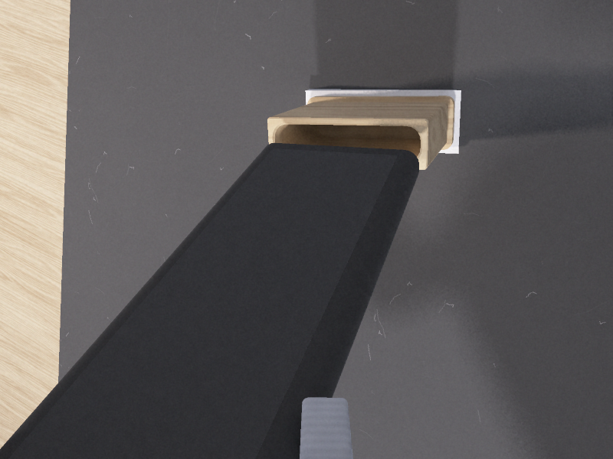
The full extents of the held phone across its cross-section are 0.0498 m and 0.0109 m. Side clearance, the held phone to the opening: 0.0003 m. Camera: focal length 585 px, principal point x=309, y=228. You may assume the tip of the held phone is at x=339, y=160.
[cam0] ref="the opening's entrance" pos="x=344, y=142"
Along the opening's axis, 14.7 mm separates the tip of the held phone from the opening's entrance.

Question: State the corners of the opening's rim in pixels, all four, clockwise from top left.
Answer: x=273, y=124, x=420, y=126, x=419, y=162, x=275, y=157

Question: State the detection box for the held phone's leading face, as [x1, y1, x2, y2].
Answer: [268, 145, 416, 176]

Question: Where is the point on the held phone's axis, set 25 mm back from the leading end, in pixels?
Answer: x=313, y=201

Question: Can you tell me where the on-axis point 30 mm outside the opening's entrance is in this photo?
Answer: x=313, y=161

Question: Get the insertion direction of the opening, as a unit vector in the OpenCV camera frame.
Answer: [0.35, -0.31, 0.88]

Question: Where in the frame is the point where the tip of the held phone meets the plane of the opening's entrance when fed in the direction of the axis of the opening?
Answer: x=352, y=151

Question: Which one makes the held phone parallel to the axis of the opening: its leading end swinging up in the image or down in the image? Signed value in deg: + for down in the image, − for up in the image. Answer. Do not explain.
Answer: +15

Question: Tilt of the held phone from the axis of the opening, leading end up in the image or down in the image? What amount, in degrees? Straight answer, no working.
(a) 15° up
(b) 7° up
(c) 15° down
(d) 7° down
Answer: a

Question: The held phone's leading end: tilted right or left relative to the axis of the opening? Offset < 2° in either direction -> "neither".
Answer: neither

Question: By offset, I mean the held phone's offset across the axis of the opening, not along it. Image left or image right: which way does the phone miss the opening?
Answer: Image right

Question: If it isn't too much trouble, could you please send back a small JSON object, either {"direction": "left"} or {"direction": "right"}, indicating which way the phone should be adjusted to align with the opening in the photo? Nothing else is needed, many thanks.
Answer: {"direction": "left"}

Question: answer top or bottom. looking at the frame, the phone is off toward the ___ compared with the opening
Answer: bottom

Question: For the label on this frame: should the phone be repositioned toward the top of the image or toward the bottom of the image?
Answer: Top

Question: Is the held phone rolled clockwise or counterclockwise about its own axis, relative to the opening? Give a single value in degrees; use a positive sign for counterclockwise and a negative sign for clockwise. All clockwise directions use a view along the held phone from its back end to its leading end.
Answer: -1
